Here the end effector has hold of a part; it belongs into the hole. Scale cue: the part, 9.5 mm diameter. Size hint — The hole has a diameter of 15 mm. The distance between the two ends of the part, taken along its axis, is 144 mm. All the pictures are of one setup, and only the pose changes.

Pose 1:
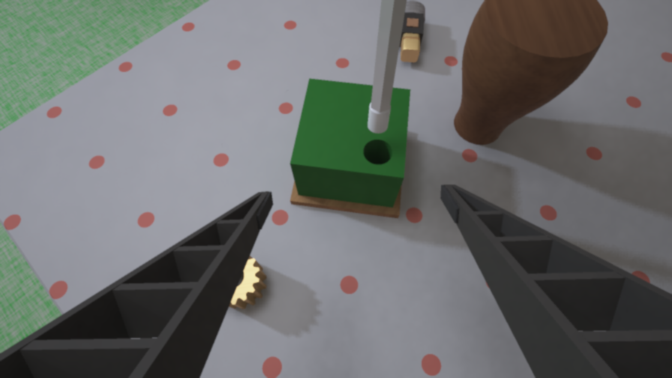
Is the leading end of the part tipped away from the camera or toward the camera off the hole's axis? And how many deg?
toward, 9°
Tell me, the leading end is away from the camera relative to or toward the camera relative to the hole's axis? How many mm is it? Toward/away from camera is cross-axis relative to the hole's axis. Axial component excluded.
away, 4.3 mm
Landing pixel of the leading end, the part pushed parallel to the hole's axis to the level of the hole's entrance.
(374, 144)
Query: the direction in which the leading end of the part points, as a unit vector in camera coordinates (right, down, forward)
[0.01, 0.55, 0.83]

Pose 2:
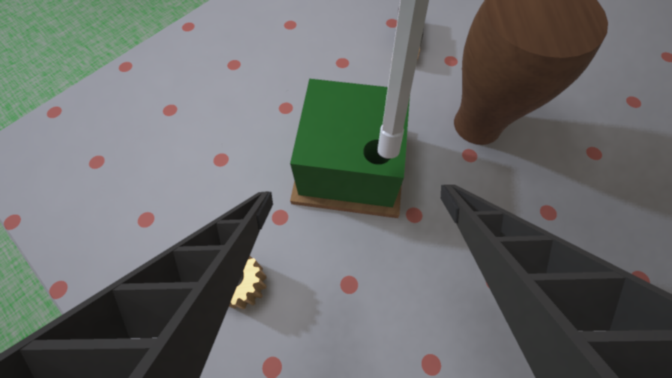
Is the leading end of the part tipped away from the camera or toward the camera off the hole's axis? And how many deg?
toward, 14°
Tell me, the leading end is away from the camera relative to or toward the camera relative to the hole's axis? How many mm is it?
toward, 11.9 mm
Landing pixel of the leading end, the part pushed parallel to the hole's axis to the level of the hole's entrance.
(382, 173)
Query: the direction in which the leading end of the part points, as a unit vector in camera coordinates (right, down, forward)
[-0.01, 0.63, 0.78]

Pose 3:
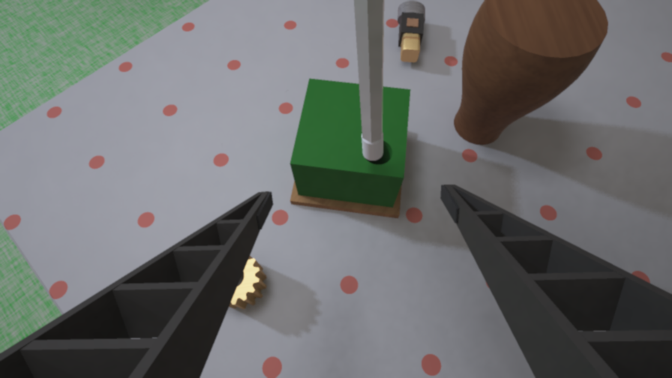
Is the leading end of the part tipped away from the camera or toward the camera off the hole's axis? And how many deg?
toward, 4°
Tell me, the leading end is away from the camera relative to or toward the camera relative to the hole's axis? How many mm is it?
toward, 8.9 mm
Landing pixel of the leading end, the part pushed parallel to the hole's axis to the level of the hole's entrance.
(370, 166)
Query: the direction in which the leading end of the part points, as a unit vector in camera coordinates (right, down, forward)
[0.10, 0.50, 0.86]

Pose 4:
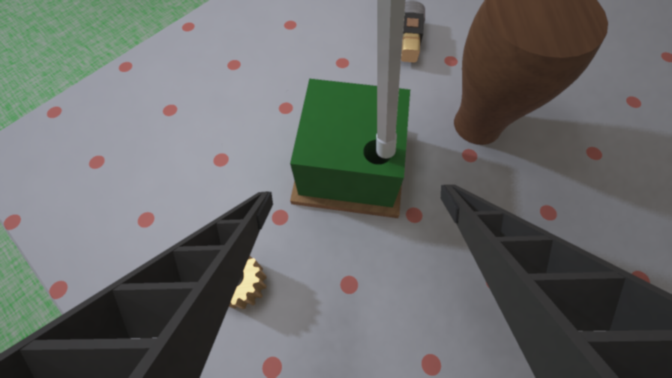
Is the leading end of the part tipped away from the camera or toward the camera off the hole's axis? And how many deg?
toward, 1°
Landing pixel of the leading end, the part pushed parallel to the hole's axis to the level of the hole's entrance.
(385, 152)
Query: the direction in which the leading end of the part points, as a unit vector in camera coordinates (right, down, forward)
[0.10, 0.46, 0.88]

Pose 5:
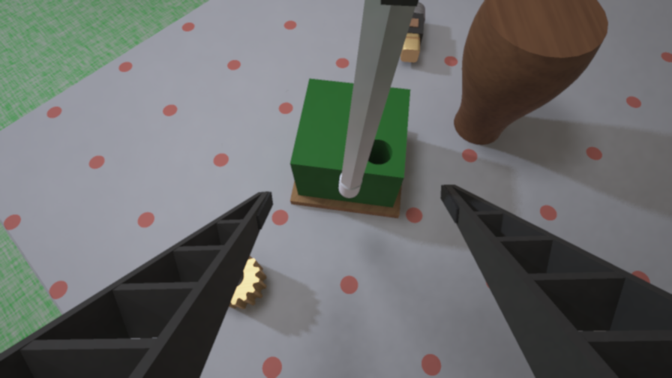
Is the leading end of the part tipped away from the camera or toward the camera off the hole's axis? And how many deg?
away, 7°
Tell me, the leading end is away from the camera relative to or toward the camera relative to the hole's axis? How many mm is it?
toward, 27.0 mm
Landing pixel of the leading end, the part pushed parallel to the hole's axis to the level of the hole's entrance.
(348, 196)
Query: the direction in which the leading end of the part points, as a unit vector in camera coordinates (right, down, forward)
[-0.03, 0.29, 0.96]

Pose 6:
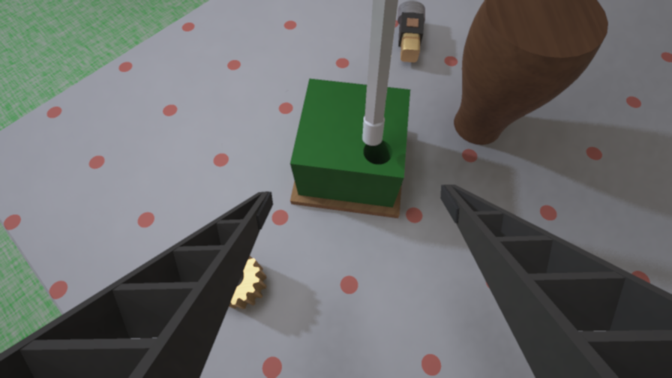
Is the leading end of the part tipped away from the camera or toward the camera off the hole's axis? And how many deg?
toward, 11°
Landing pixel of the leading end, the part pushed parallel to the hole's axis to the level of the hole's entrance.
(370, 151)
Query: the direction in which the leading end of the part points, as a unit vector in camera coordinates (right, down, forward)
[0.01, 0.59, 0.81]

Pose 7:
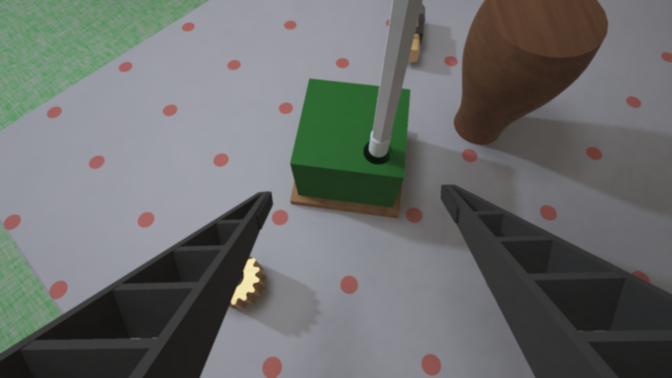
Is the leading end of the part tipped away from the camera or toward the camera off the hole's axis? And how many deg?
0°
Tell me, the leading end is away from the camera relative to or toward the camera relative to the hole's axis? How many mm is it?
0.0 mm
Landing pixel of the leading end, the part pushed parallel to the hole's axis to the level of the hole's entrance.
(377, 151)
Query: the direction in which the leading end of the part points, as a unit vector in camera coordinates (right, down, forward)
[0.01, 0.42, 0.91]

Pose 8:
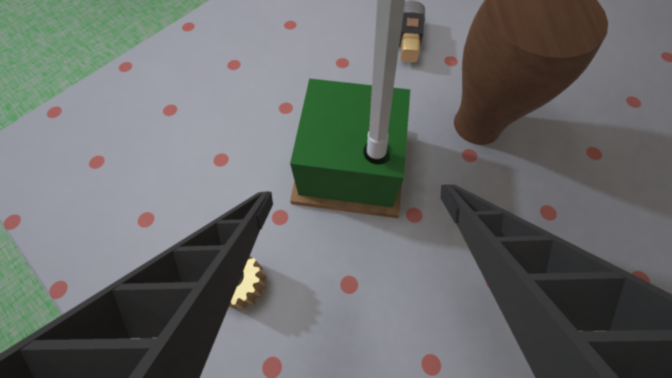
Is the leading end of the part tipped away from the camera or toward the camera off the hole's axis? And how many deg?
toward, 5°
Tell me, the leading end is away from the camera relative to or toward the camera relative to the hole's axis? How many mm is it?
toward, 3.1 mm
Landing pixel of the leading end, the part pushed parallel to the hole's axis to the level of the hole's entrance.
(375, 156)
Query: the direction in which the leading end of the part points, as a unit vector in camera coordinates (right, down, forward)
[0.04, 0.50, 0.86]
